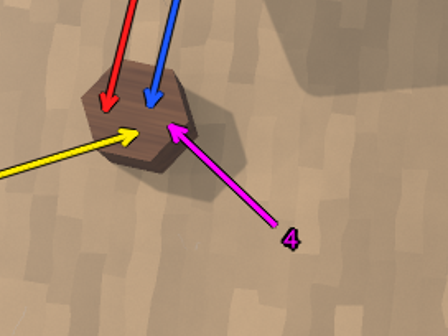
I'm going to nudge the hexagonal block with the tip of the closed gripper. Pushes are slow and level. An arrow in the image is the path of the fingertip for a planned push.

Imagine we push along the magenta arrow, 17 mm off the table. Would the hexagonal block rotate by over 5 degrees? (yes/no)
yes
